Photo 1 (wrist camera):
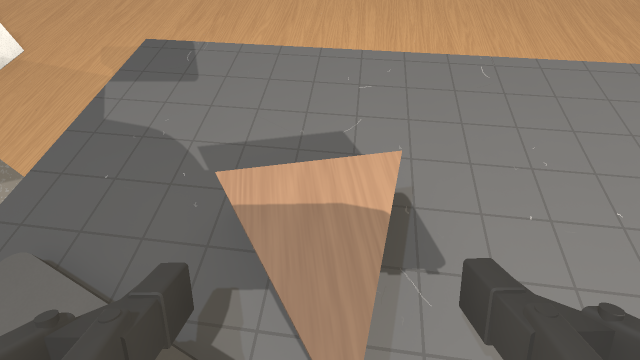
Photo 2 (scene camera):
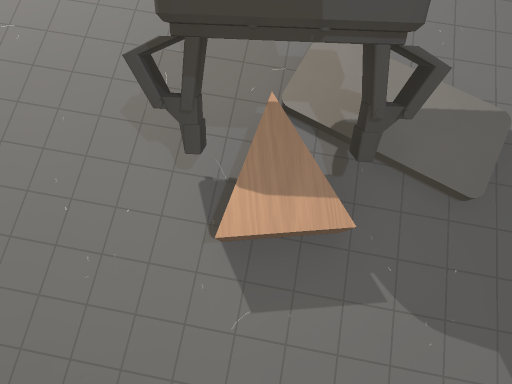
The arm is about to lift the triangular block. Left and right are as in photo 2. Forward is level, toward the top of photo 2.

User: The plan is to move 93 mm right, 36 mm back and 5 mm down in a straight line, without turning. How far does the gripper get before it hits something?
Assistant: About 27 mm
